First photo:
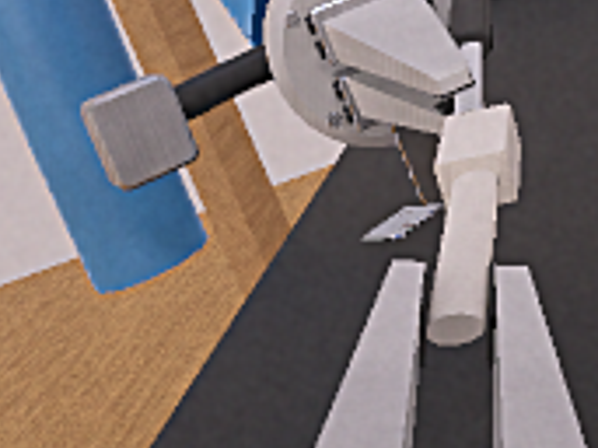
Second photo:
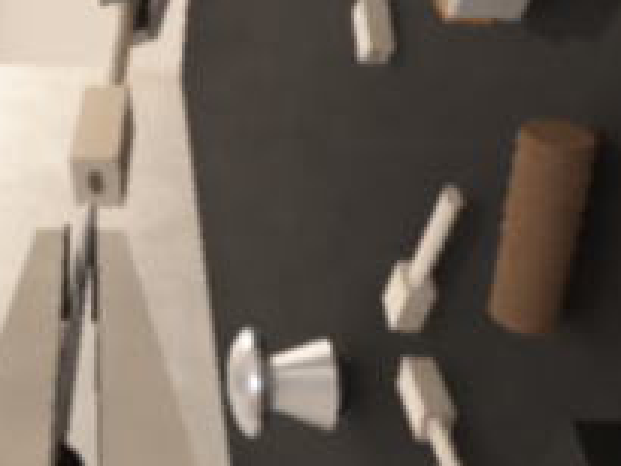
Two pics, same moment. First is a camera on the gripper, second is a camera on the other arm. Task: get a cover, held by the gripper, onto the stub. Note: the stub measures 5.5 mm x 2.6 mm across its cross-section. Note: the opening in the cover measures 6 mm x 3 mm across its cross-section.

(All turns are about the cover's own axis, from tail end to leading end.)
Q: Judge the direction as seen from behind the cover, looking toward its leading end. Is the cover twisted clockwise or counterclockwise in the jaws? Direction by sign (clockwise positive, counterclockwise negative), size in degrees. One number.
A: -17
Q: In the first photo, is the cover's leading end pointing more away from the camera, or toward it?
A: away
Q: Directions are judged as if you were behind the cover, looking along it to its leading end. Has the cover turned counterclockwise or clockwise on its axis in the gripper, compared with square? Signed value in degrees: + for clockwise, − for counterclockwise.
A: -17
